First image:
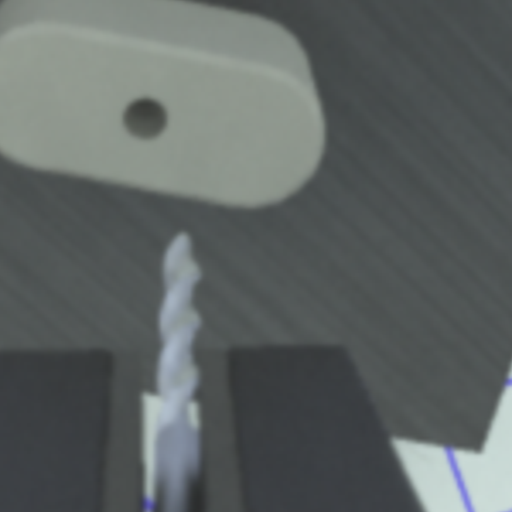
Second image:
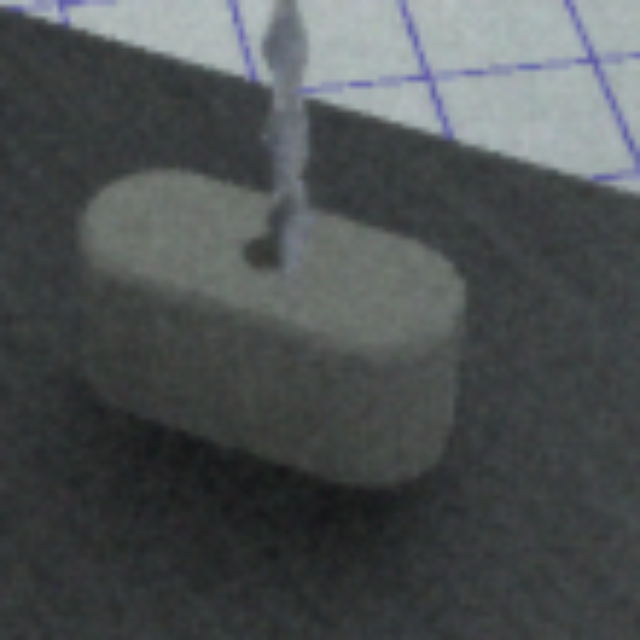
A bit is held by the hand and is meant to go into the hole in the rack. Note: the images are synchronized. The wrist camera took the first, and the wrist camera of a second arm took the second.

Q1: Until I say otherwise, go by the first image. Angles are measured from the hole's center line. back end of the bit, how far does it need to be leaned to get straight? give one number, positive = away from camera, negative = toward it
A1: -2°

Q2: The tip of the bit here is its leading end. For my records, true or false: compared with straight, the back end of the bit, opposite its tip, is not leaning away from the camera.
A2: False

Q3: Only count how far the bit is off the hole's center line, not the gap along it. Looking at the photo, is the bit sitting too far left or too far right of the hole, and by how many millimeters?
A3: Too far right, 3.4 mm

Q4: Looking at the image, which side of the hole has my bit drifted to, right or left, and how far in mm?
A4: Right, 3.4 mm

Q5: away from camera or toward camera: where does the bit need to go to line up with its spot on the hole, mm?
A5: toward camera, 9.8 mm

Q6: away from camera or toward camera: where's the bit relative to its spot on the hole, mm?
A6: away from camera, 9.8 mm

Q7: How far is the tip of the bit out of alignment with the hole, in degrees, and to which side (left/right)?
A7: 2 degrees, right
